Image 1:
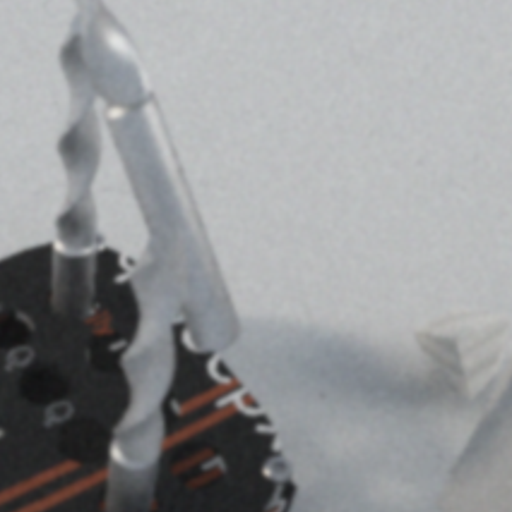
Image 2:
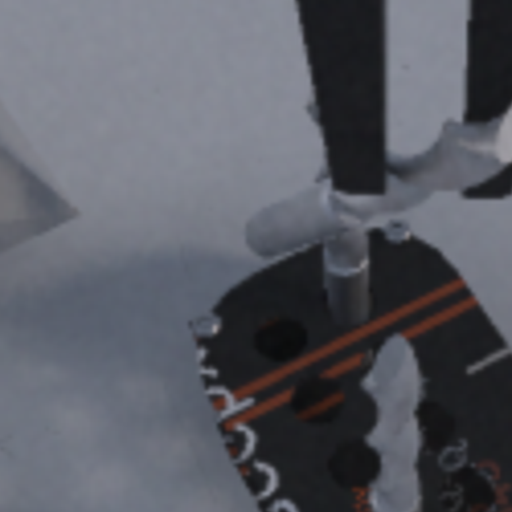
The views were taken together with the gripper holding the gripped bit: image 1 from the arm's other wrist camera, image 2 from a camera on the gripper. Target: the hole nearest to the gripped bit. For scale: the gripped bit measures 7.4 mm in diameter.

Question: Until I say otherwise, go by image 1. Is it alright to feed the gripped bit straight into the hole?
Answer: No. Tilt the gripped bit's tail end 27° right and 17° to the near side, pivoting on its bottom. Move the gripped bit 0.9 mm right. Then guide it straight in.
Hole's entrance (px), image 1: (198, 464)
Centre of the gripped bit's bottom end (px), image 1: (218, 339)
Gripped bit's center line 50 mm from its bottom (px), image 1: (97, 23)
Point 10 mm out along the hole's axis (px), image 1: (205, 432)
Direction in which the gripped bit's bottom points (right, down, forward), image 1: [0.36, 0.90, 0.24]
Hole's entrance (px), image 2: (280, 336)
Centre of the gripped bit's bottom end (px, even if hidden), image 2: (266, 234)
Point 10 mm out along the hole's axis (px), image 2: (275, 310)
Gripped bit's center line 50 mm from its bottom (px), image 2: (381, 186)
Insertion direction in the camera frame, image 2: [0.00, 0.47, 0.88]
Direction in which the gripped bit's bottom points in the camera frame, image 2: [-0.37, 0.08, 0.93]
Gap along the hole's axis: 35.2 mm
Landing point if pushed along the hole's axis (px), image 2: (285, 336)
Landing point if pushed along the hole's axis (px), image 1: (193, 464)
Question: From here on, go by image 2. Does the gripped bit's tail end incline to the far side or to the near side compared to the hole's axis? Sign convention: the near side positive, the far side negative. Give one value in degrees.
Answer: 27
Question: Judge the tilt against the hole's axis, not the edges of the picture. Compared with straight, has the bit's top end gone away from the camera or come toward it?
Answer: Toward
